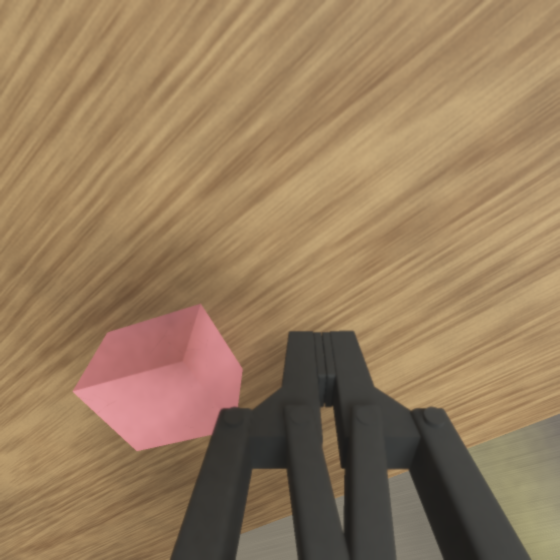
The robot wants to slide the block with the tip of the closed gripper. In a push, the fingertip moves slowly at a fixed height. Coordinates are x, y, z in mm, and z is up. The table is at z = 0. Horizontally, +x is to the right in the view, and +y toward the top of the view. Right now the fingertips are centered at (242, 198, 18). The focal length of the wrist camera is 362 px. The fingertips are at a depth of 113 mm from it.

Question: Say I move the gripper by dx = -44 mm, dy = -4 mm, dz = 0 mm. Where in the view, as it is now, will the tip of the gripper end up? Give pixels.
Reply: (182, 355)

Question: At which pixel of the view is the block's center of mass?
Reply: (168, 378)

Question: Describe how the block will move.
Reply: It slides, and turns counterclockwise by about 25° (seen from above).
